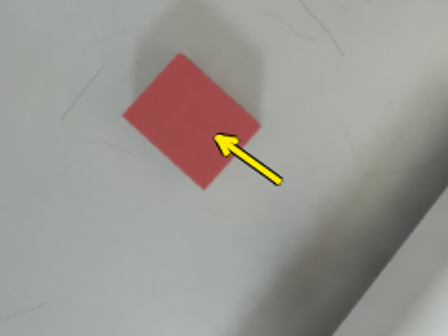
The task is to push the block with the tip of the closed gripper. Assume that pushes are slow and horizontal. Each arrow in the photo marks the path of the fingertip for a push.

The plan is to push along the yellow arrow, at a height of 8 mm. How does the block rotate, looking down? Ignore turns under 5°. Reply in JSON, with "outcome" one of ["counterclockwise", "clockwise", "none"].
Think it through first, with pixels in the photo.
The push goes from (278, 181) to (218, 138).
In the photo, it goes mostly left.
The center of mass is at (193, 119).
The push's line passes through the center of mass.
Pushing left, through the center of mass, slides it with almost no turn.
Answer: {"outcome": "none"}
